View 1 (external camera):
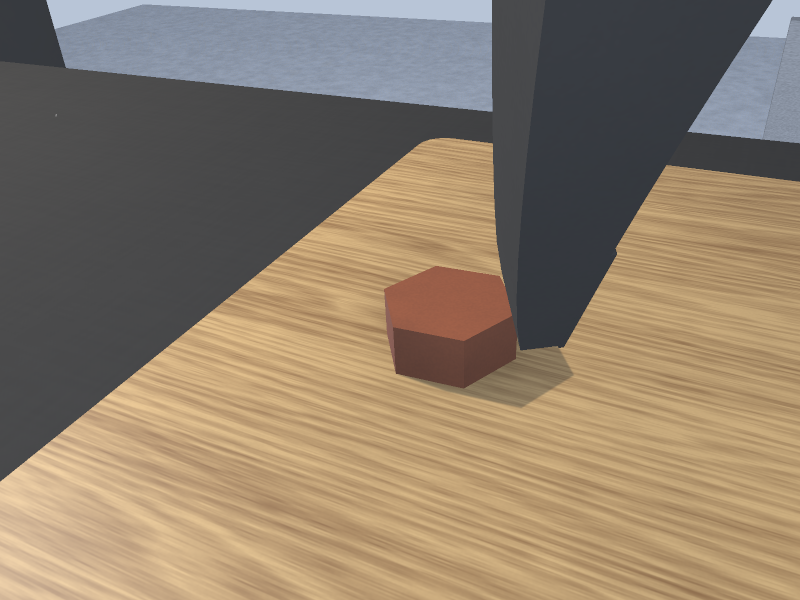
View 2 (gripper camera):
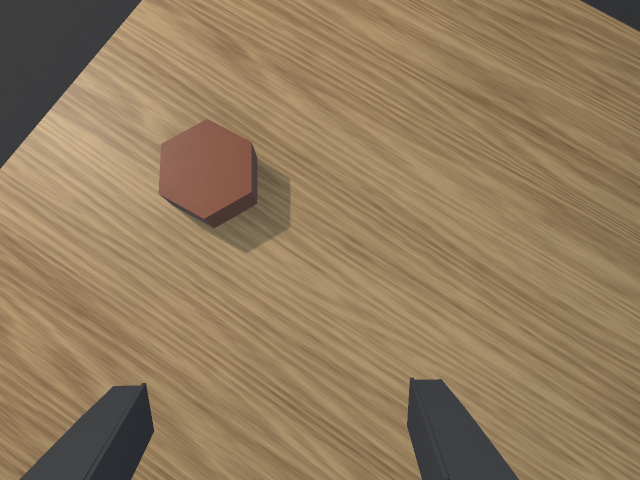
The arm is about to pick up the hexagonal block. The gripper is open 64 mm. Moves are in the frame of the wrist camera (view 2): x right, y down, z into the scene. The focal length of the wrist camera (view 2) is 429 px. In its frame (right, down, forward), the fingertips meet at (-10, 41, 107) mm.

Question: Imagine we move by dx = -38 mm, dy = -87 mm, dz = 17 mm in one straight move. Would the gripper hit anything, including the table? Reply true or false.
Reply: false

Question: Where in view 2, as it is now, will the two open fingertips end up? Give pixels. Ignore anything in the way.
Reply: (43, 82) and (265, 78)

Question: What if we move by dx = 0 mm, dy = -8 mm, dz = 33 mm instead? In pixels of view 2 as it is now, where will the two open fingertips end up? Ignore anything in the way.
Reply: (189, 344) and (387, 340)

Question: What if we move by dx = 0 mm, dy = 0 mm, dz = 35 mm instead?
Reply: (192, 366) and (386, 362)

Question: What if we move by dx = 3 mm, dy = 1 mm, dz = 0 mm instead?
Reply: (161, 411) and (418, 405)

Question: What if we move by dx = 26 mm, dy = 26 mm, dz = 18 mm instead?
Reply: (263, 471) and (483, 466)

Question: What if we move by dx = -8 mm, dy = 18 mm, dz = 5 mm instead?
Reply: (127, 468) and (374, 462)
